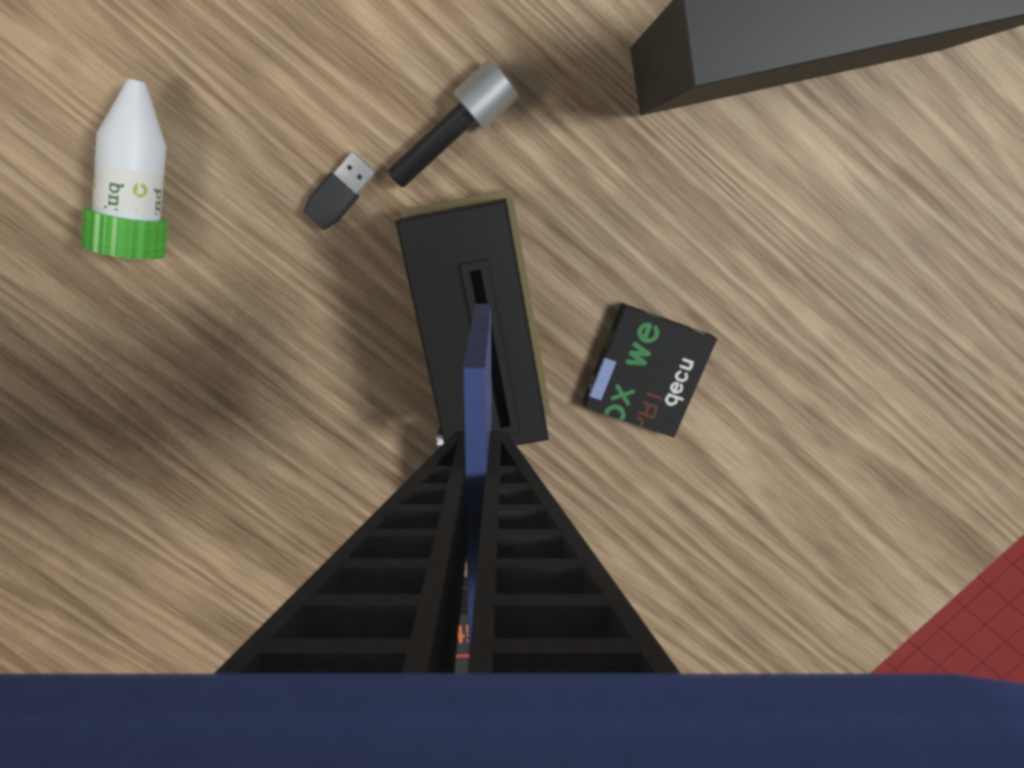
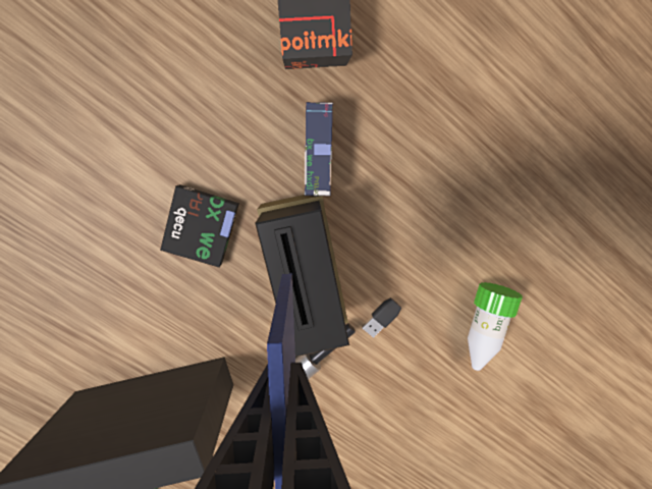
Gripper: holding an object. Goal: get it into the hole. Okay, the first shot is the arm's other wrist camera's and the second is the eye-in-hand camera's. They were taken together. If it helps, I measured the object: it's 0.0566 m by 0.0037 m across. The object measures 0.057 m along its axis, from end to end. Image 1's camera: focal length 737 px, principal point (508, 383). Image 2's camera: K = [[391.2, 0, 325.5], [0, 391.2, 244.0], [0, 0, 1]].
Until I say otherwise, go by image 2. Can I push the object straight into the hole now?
No. Roll the object 10° counterclockwise, as seen from its back end. Then slide it straight in.
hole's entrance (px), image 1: (490, 351)
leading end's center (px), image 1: (484, 414)
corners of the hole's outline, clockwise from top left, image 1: (469, 271), (480, 269), (511, 426), (500, 428)
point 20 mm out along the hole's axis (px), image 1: (489, 364)
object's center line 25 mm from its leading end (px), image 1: (481, 451)
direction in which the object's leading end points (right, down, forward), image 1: [-0.01, -0.29, 0.96]
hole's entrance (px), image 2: (294, 280)
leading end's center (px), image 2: (290, 342)
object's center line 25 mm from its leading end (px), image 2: (286, 377)
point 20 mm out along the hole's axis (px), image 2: (293, 293)
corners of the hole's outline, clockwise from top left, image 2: (279, 234), (287, 232), (308, 324), (301, 325)
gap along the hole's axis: 73 mm
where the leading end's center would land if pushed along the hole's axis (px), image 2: (294, 280)
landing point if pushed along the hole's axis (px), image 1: (490, 351)
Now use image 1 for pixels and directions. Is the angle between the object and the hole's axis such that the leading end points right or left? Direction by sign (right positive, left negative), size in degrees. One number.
0
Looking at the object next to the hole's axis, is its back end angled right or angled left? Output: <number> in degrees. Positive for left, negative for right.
0
